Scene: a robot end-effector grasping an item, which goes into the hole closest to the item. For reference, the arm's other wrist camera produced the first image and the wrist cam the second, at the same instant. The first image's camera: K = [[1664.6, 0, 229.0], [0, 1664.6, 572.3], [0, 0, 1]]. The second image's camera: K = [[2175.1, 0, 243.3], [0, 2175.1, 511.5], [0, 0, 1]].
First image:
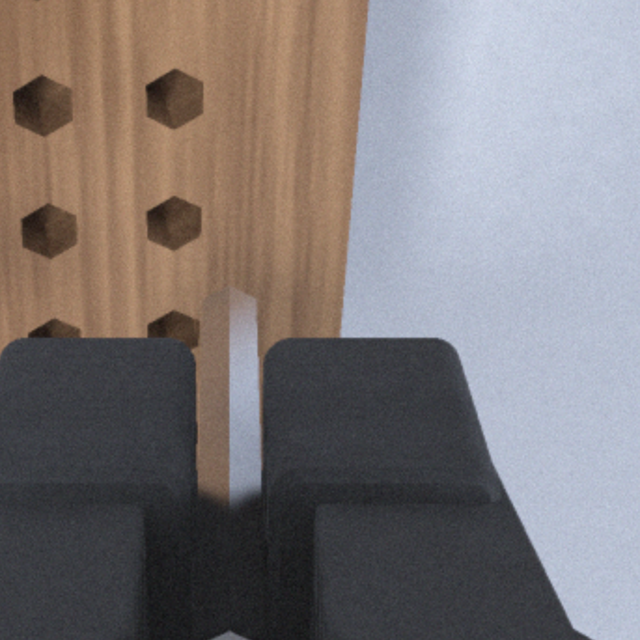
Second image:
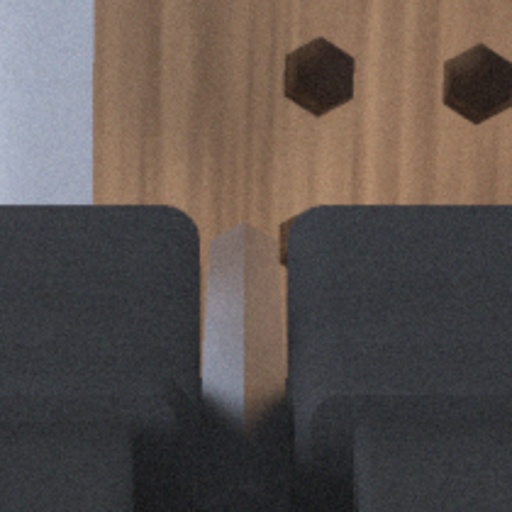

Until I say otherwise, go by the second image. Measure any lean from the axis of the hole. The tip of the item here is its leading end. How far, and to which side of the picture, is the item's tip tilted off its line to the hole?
10° to the left

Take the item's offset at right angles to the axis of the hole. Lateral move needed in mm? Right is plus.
2.1 mm

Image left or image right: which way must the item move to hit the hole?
Image right

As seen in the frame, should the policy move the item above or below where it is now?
Below

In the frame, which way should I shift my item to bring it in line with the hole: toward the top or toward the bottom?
bottom

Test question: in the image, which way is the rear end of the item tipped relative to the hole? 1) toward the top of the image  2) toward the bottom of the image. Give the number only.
2
